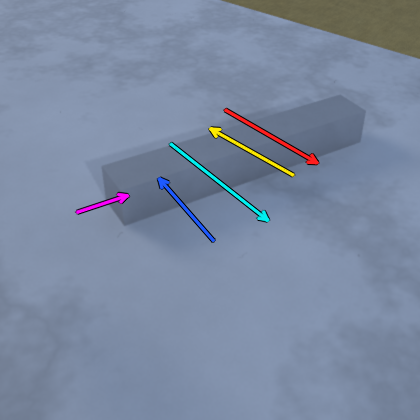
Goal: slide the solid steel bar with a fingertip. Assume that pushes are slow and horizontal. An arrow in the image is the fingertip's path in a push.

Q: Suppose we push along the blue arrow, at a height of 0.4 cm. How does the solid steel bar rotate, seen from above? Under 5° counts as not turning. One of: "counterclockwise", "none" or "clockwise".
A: clockwise
